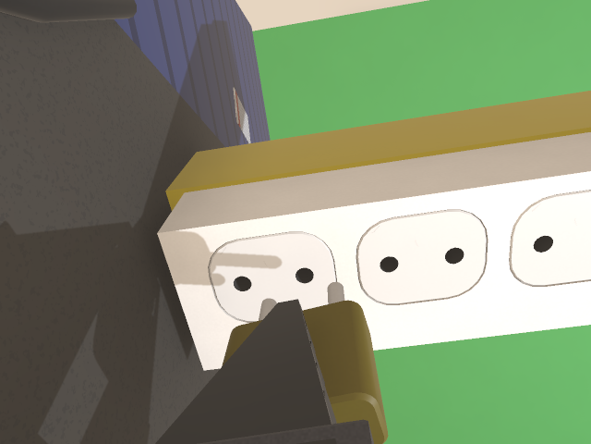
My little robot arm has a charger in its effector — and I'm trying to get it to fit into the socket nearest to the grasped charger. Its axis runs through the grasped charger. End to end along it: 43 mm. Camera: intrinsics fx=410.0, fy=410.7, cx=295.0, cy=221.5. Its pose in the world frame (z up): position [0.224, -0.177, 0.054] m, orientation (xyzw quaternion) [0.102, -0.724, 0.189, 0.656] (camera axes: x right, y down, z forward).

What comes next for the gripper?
Swing the charger's back end 2 degrees to the right, pivoting on its tip. Turn it 9 degrees clockwise, as seen from its back end. Shift the charger 8.4 mm to the left and 2.3 mm further from the camera. Then slide it straight in.
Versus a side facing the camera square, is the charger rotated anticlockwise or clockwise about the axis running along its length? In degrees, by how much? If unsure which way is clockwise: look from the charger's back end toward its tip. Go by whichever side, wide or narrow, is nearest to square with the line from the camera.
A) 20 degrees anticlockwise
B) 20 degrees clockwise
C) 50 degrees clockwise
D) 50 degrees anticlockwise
A
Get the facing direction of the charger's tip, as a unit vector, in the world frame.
[-0.65, -0.76, 0.04]
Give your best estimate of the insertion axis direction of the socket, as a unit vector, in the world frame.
[-0.65, -0.76, 0.00]
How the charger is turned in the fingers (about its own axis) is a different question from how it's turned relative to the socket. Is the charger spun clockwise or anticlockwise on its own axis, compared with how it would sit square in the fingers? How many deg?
4 degrees anticlockwise
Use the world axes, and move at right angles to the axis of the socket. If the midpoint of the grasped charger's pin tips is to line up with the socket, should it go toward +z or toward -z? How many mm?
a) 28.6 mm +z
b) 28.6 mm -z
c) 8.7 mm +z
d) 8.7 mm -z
d
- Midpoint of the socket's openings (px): (273, 279)
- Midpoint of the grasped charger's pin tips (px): (302, 295)
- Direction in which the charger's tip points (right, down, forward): [0.04, -0.44, 0.90]
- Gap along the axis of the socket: 10.8 mm
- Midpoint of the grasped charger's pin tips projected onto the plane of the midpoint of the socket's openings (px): (301, 274)
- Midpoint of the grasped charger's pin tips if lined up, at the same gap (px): (271, 301)
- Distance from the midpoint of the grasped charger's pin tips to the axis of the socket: 8.7 mm
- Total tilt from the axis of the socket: 2 degrees
